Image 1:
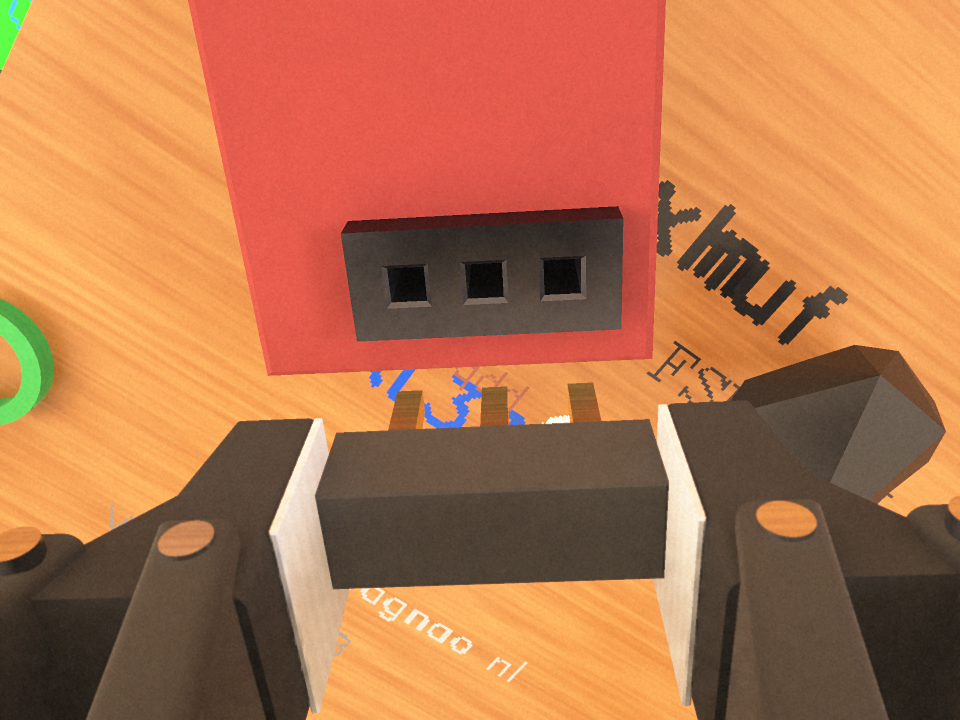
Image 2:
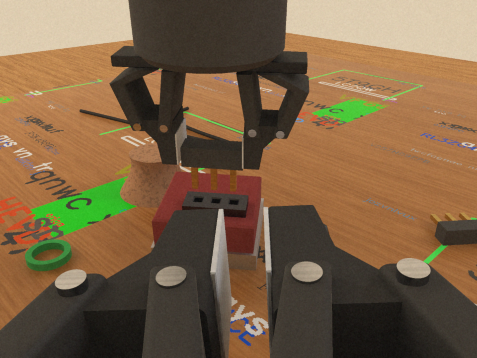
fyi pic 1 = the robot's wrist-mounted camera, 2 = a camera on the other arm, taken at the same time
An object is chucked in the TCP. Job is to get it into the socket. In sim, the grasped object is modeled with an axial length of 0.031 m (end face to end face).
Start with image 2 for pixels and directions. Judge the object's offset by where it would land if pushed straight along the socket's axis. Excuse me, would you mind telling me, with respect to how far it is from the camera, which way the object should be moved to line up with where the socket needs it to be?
Farther from the camera

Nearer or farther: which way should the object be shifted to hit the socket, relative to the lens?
Farther

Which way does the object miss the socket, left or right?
left
